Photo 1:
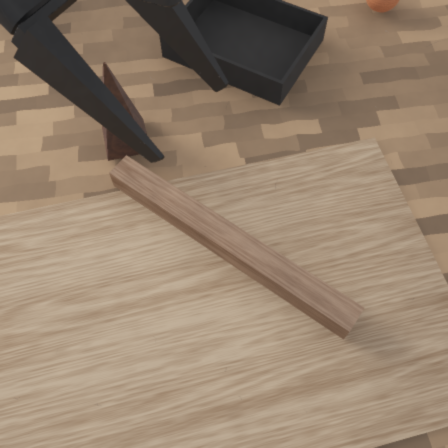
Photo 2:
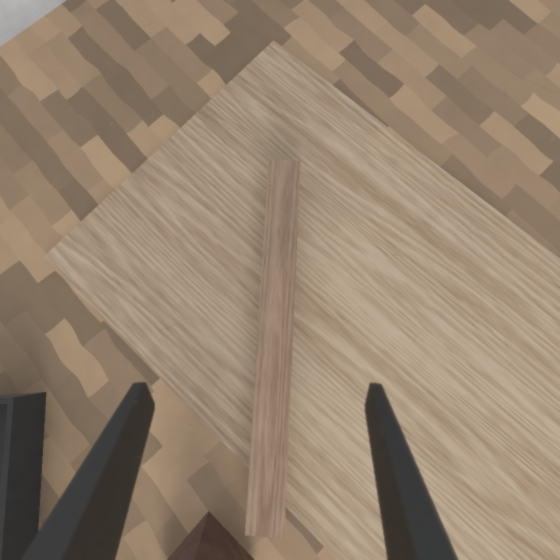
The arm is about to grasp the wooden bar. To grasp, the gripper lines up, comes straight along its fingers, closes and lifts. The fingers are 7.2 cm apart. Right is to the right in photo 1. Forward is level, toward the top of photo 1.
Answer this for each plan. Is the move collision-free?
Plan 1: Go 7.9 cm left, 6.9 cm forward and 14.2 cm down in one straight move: No.
